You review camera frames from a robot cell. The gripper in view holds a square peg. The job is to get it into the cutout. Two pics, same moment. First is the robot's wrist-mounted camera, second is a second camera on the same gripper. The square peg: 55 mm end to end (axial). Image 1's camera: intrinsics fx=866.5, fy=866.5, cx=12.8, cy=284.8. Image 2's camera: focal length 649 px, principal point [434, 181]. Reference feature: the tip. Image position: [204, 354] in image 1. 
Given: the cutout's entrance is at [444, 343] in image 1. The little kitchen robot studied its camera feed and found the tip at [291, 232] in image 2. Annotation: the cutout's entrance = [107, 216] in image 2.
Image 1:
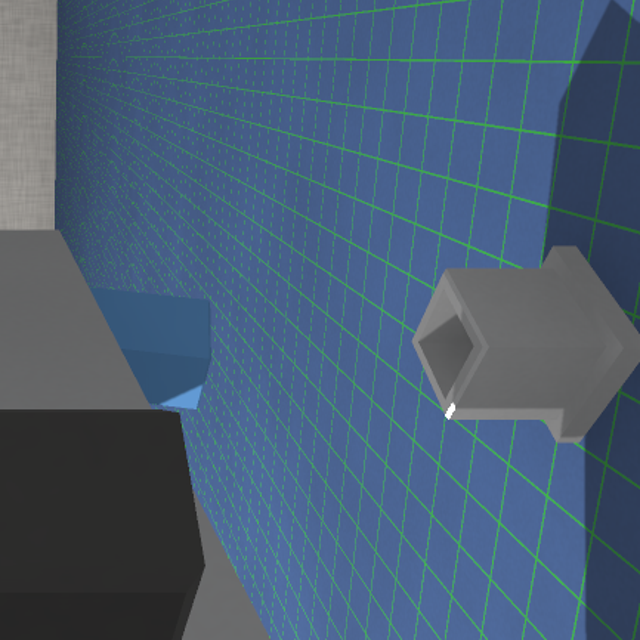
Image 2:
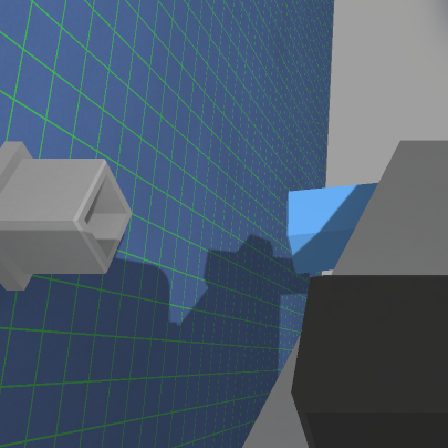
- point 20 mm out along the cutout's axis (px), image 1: [286, 343]
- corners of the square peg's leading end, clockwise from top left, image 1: [210, 300], [211, 359], [198, 409], [198, 351]
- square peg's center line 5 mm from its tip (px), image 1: [163, 350]
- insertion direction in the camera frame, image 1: [1.00, 0.00, 0.00]
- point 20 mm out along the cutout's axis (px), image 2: [226, 216]
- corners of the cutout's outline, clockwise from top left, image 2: [106, 173], [127, 213], [107, 258], [84, 219]
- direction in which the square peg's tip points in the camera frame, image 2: [-0.99, 0.10, -0.11]
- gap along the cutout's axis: 31.1 mm
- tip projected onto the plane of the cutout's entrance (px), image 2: [103, 232]
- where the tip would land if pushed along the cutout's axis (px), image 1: [455, 354]

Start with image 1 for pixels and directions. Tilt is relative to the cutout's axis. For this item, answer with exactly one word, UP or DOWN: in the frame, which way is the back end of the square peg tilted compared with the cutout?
UP

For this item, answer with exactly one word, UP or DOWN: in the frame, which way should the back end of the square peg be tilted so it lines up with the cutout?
DOWN

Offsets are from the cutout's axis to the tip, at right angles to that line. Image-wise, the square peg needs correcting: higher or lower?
Higher

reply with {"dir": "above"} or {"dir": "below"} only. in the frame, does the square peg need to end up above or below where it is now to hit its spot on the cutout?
{"dir": "above"}

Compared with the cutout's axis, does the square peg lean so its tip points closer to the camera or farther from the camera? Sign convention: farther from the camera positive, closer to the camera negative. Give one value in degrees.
-5.3
